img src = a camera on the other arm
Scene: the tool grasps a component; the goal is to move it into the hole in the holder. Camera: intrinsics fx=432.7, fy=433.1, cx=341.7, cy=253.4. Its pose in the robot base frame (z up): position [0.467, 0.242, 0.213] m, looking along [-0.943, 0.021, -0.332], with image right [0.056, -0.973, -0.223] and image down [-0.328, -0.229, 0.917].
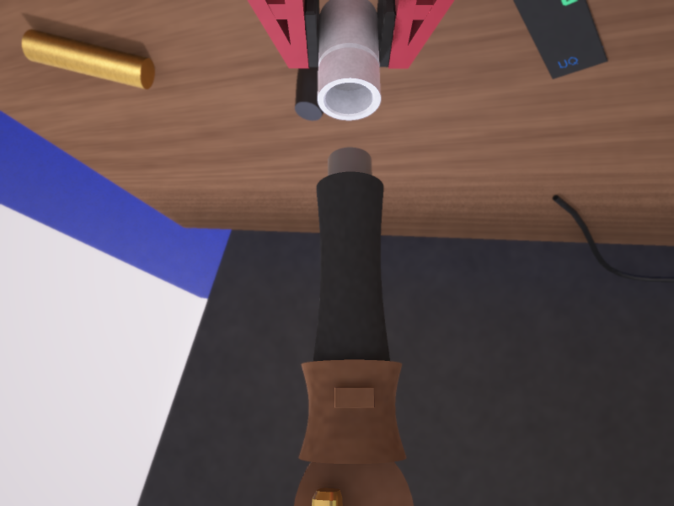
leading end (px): (349,158)
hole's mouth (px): (349,100)
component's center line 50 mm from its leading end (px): (352,417)
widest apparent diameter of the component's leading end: 42 px
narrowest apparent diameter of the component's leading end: 22 px
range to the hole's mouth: 10.0 cm
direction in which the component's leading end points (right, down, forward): [0.00, -0.94, 0.33]
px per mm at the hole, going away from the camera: 3.0
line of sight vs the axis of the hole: 51°
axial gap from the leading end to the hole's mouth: 15 mm
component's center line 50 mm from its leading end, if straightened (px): (352,417)
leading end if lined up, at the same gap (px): (349,158)
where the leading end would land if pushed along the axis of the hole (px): (349,100)
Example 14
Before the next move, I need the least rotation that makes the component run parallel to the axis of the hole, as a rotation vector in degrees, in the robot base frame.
[0, 0, 0]
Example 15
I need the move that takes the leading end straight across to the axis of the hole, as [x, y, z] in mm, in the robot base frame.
[0.0, 0.0, 0.0]
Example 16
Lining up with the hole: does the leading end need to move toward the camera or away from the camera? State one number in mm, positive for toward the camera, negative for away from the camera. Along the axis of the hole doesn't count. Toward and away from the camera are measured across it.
0
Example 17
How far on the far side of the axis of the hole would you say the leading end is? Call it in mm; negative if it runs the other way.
0
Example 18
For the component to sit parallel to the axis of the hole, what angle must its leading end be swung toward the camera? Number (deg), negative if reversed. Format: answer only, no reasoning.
0
